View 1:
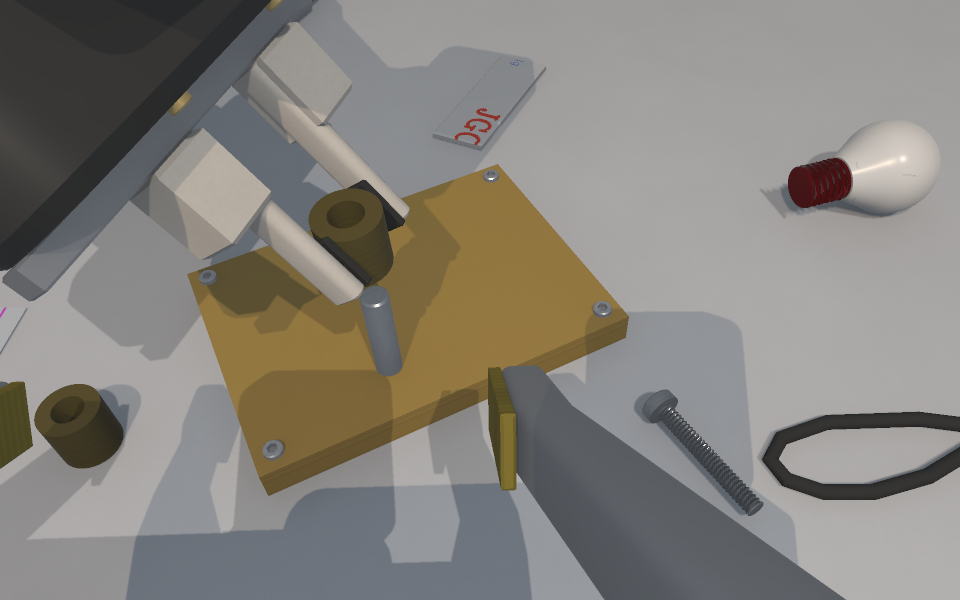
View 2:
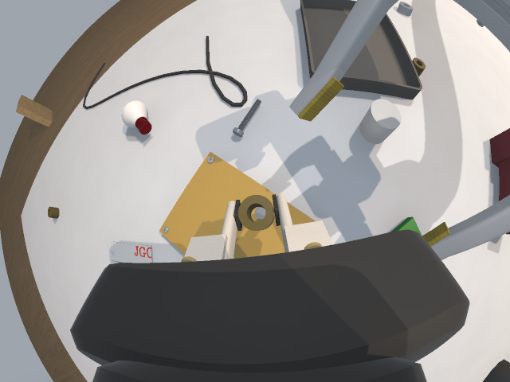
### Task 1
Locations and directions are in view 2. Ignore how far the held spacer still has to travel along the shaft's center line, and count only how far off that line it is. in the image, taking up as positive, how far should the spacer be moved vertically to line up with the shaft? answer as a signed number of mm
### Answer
+1.7 mm
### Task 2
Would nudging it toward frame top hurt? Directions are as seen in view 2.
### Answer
No
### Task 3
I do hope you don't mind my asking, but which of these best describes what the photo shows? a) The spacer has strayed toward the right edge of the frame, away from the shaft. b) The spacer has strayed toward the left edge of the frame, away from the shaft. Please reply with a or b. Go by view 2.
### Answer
a
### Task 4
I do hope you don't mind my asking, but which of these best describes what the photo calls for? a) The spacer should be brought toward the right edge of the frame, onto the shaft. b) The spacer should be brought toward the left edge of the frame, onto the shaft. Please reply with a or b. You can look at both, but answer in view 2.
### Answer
b
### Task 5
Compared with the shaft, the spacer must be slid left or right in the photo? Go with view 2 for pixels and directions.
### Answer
Left
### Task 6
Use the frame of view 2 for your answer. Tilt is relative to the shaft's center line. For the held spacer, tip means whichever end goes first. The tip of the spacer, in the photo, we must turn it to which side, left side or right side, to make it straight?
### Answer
right
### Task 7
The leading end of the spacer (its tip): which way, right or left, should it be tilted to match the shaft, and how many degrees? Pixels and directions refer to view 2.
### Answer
Right, 4°
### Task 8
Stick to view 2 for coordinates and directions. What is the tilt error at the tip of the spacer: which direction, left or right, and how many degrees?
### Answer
Left, 4°
